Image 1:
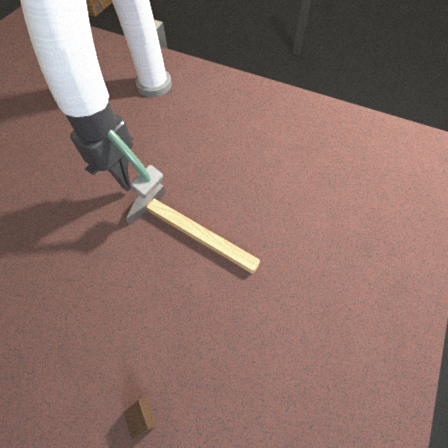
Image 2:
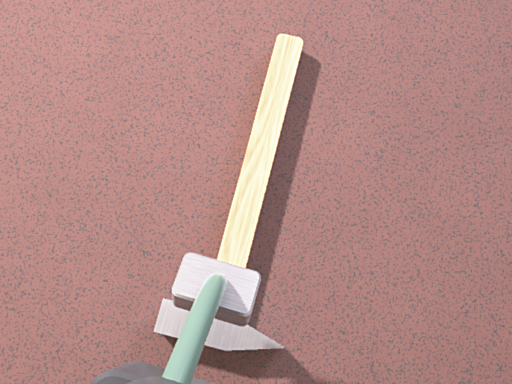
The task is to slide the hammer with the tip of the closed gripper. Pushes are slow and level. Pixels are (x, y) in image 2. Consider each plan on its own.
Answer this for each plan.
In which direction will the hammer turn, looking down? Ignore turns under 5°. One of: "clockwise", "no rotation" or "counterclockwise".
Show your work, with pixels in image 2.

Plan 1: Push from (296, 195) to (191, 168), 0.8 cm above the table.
Center of mass: (216, 304)
Looking along the push, its line passes 10.3 cm right of the center of mass.
Pushing on the right turns it counterclockwise.
Answer: counterclockwise

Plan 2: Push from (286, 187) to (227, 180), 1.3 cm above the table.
Center of mass: (216, 304)
Looking along the push, its line passes 10.2 cm right of the center of mass.
Pushing on the right turns it counterclockwise.
Answer: counterclockwise

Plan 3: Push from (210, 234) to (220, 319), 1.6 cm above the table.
Center of mass: (216, 304)
Looking along the push, its line passes 0.2 cm left of the center of mass.
The fingertip meets that side 68° from head-on, so it slides along it, and the force ends up left of the center of mass.
That turns it clockwise.
Answer: clockwise
